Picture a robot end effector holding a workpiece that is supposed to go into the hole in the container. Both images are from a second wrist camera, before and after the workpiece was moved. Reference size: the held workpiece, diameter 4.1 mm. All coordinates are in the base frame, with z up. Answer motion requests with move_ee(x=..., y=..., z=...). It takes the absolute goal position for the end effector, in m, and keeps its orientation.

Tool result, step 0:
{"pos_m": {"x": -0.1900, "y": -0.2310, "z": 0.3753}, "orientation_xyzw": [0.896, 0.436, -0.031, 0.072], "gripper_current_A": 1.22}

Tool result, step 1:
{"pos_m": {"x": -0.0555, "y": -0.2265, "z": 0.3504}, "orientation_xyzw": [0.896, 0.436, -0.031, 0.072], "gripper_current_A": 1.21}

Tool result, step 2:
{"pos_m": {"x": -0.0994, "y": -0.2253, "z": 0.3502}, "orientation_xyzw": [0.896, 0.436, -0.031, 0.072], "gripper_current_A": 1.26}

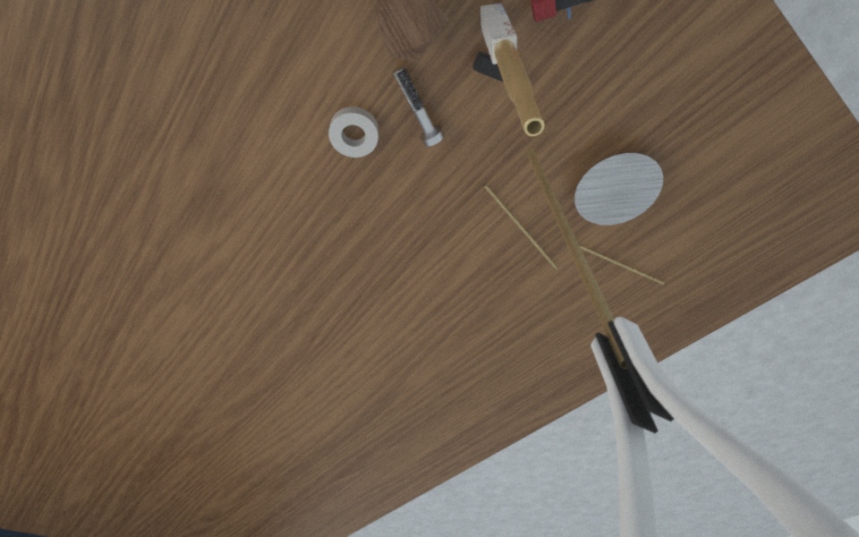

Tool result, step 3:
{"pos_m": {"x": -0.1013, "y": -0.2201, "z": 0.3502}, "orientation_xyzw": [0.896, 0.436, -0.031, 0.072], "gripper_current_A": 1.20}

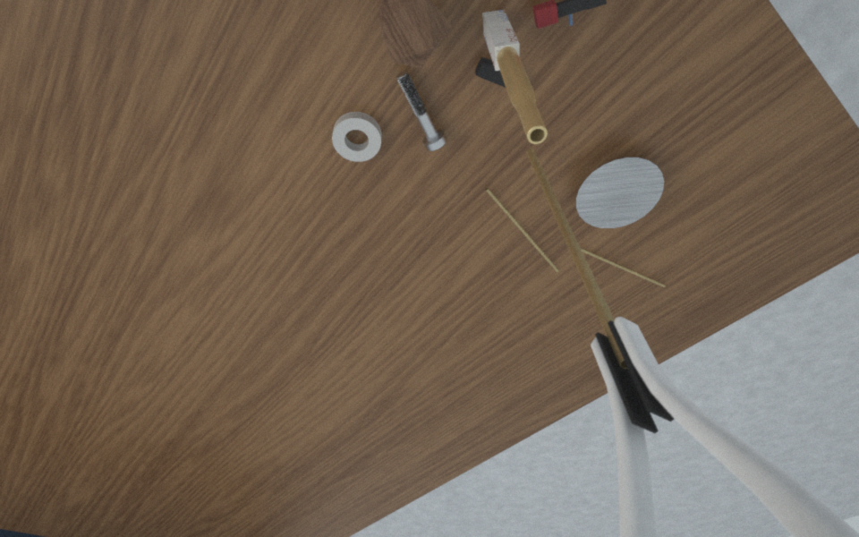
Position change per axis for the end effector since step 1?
{"x": -0.0458, "y": 0.0064, "z": -0.0002}
